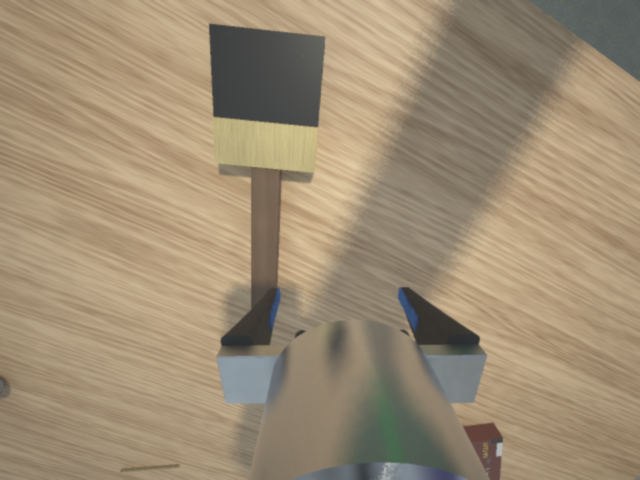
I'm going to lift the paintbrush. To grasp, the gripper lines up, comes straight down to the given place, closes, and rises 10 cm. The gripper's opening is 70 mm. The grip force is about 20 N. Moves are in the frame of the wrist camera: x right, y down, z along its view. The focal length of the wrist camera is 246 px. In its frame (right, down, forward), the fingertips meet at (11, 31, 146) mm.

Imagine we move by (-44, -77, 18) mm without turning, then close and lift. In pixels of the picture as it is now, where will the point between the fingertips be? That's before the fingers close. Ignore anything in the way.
(271, 172)

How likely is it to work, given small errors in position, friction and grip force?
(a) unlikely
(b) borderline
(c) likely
c
